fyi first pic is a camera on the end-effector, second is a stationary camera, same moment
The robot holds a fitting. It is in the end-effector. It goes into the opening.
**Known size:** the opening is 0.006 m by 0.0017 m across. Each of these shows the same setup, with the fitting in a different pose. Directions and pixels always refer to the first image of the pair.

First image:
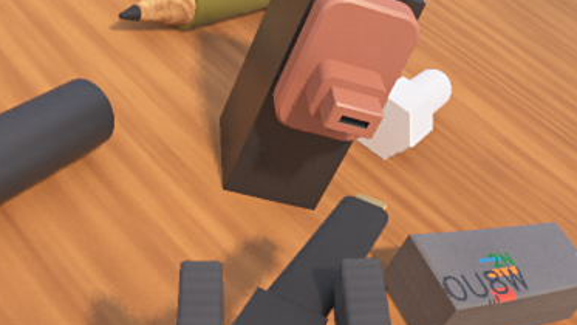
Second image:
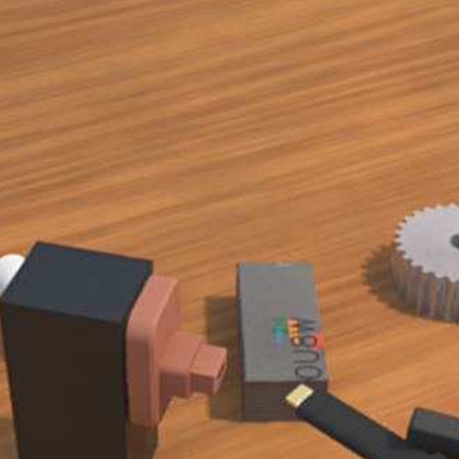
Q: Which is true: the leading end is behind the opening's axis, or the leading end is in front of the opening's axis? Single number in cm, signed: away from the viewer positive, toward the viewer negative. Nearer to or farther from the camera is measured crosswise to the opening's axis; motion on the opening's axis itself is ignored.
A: 0.50
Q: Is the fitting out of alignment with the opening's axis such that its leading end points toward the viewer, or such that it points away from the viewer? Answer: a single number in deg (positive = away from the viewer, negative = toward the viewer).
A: 25
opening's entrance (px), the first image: (354, 122)
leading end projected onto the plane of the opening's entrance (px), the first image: (355, 142)

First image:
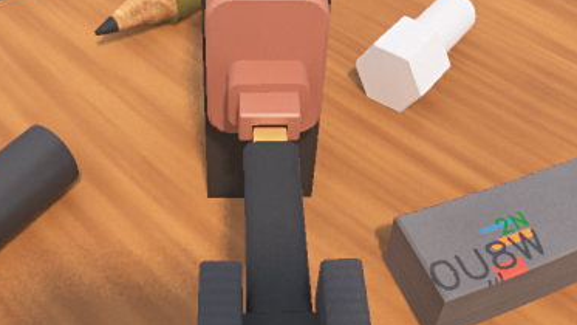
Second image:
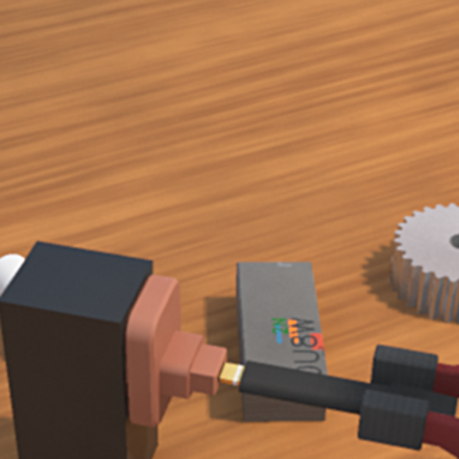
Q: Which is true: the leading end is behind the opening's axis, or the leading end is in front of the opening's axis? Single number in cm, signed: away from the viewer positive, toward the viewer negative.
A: 0.00
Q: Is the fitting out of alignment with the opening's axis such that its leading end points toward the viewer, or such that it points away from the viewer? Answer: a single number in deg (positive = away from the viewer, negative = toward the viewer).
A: 0
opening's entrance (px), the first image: (269, 128)
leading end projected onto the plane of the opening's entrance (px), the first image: (269, 128)

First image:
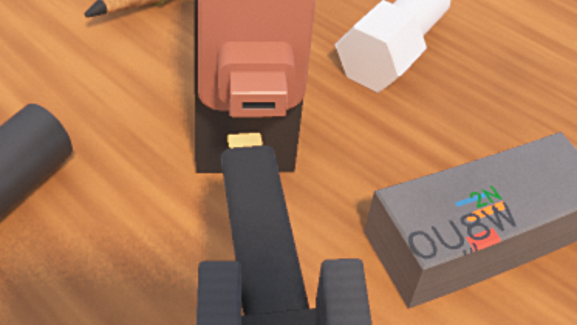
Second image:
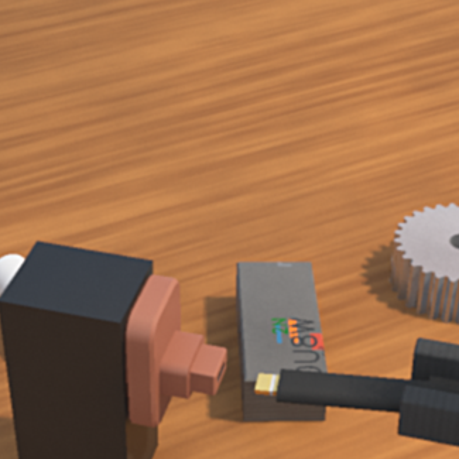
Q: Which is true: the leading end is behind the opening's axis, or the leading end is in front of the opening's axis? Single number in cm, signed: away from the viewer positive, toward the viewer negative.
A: -0.17
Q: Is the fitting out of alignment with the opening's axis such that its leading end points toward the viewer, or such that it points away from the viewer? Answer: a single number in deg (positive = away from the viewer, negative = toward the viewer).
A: 3
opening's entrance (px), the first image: (258, 105)
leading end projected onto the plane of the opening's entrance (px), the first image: (242, 100)

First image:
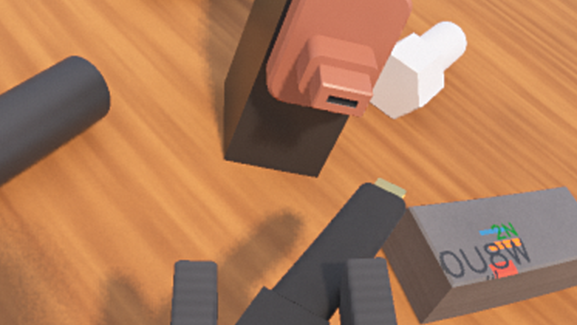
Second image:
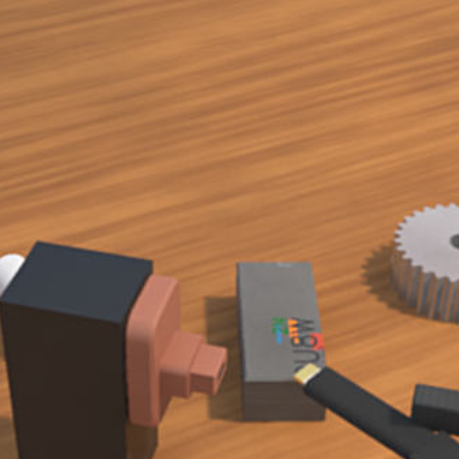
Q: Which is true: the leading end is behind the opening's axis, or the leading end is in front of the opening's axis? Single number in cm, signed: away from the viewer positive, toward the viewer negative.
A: 0.66
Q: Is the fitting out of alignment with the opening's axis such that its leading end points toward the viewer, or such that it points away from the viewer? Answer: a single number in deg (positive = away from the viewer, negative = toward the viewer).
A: 24
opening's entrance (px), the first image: (342, 101)
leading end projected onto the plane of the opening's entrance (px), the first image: (377, 119)
